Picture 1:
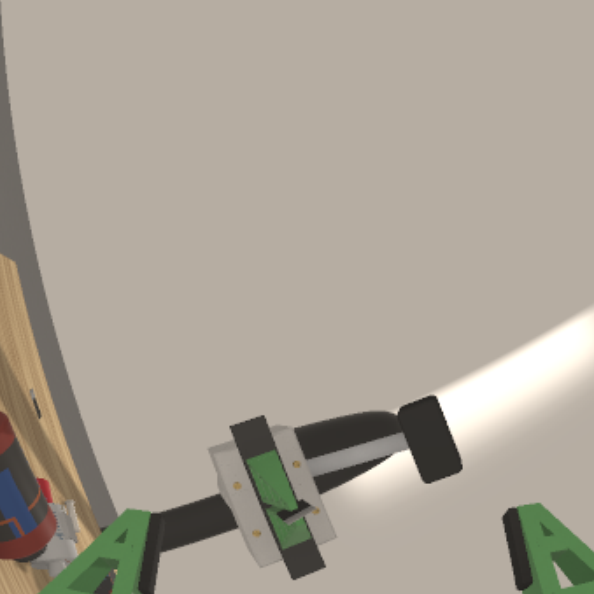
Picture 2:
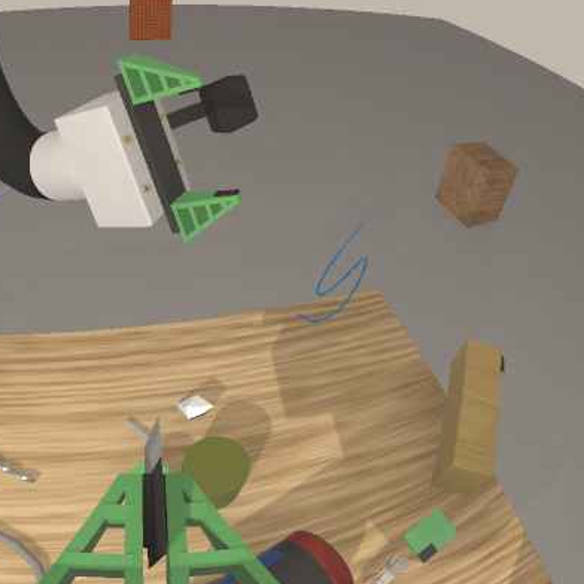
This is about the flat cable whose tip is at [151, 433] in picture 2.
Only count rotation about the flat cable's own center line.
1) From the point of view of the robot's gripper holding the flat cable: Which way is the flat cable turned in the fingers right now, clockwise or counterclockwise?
clockwise

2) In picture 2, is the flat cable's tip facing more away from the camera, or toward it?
away

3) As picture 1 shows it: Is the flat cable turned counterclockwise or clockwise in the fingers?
counterclockwise
